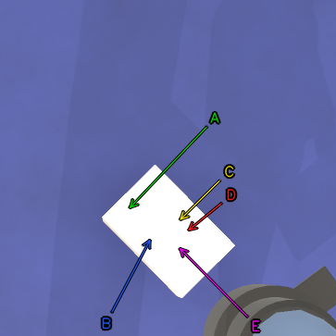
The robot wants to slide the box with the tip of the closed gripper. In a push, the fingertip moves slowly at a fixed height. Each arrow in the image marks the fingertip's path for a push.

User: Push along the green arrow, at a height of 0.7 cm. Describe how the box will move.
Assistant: It slides, and turns counterclockwise by about 45° (seen from above).
